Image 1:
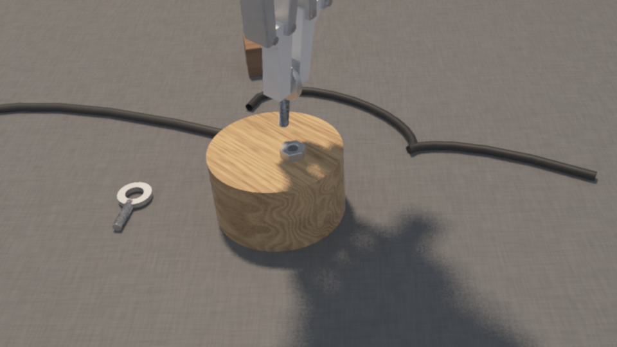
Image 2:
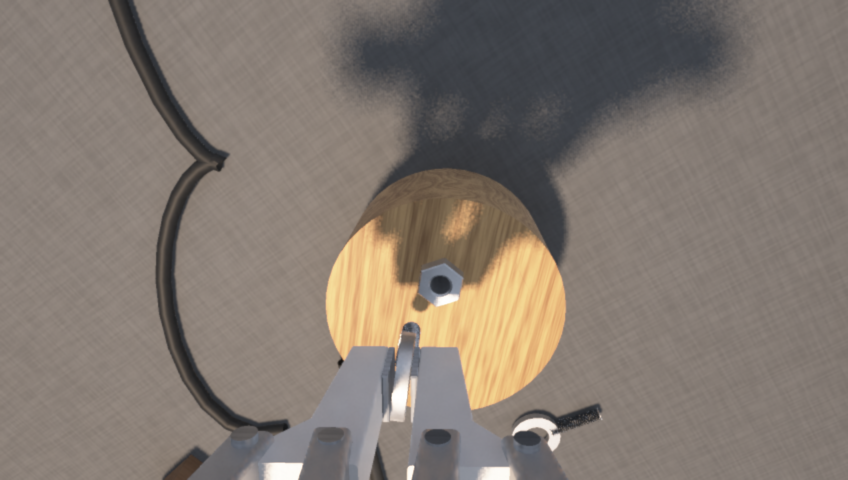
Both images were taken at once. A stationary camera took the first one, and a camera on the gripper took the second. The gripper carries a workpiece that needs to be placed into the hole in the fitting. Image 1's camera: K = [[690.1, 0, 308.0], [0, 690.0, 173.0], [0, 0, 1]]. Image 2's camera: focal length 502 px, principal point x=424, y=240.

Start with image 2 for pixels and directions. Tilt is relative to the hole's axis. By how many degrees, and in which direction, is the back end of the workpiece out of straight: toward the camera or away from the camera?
8°, toward the camera

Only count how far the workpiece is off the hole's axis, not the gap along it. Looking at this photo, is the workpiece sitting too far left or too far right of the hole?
It's sitting too far left.

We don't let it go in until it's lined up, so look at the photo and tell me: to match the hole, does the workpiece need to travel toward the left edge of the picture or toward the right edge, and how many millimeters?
Toward the right edge, 7.7 mm

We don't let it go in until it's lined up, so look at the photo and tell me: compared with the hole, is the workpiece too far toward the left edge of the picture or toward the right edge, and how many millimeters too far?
Toward the left edge, 7.7 mm

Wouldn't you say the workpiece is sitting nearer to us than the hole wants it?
No
